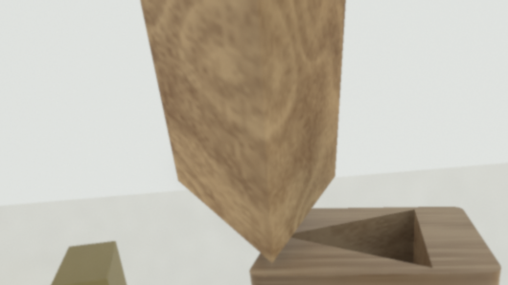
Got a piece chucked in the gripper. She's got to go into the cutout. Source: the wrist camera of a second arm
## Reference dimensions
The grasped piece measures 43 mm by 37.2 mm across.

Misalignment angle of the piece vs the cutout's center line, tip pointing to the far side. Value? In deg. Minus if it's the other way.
+17
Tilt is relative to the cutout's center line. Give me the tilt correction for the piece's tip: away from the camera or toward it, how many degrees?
Toward the camera, 17°
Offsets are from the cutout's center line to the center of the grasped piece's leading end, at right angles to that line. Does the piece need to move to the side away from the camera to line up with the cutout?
No
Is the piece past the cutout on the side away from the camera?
Yes
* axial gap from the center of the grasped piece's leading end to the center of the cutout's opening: 8.0 mm
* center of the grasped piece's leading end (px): (264, 204)
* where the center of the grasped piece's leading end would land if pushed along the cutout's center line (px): (267, 233)
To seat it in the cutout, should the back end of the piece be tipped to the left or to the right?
left
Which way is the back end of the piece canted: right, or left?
It's canted right.
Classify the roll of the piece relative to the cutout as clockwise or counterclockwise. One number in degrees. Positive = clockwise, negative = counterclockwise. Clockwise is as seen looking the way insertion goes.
+14
